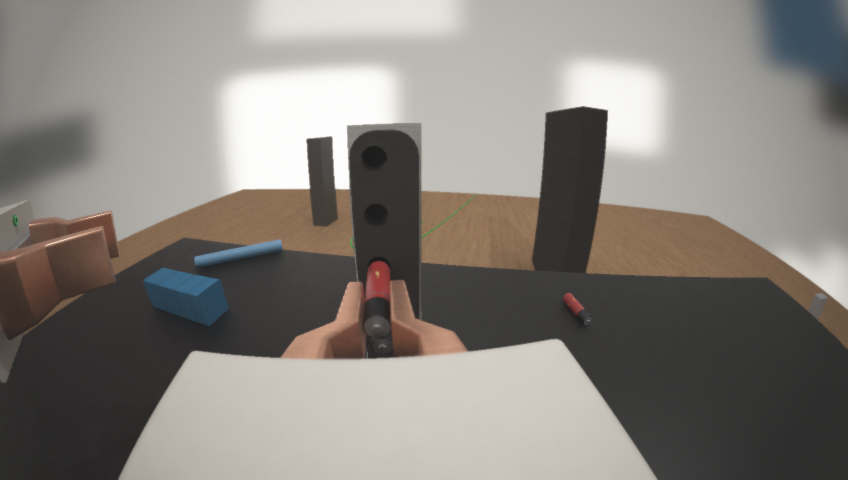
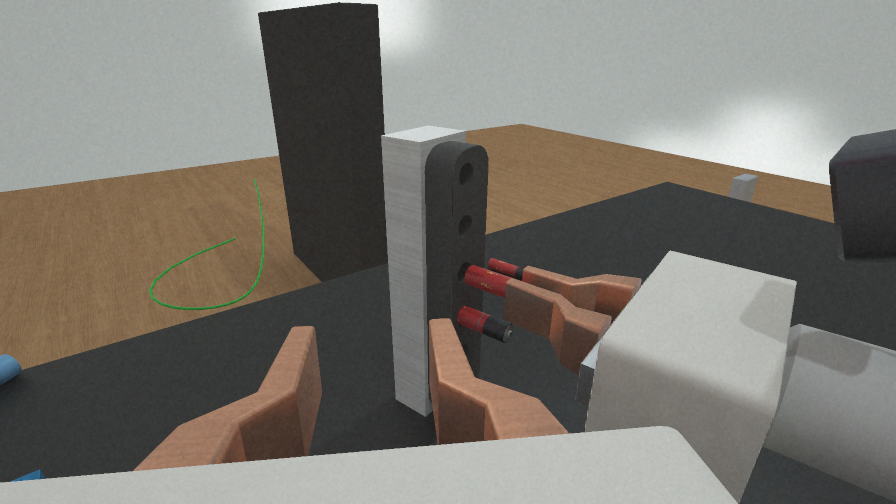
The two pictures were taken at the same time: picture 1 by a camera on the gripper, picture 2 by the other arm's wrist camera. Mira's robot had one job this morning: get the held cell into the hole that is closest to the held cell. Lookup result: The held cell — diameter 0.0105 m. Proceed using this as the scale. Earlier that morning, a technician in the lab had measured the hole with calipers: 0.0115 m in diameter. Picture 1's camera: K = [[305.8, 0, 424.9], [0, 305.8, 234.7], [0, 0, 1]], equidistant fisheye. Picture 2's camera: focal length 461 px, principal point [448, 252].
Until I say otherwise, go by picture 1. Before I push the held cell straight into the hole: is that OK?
Yes. It's lined up and straight, so guide it straight in.
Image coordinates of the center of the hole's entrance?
[379, 267]
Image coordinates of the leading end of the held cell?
[378, 270]
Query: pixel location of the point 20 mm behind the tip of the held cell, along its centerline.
[378, 292]
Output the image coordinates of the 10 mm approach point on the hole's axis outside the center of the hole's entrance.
[378, 277]
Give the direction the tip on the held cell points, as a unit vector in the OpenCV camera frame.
[-0.12, -0.35, 0.93]
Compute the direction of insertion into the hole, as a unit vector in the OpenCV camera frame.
[-0.12, -0.35, 0.93]
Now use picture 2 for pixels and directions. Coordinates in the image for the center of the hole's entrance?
[464, 272]
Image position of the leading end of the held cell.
[469, 274]
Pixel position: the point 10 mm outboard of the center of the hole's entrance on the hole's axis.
[480, 278]
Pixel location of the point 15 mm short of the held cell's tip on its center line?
[494, 283]
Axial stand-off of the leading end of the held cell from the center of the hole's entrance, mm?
4 mm
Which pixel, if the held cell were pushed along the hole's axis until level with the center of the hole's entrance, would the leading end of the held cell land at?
[464, 272]
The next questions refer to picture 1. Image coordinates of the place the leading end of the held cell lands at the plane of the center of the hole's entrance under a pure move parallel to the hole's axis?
[379, 267]
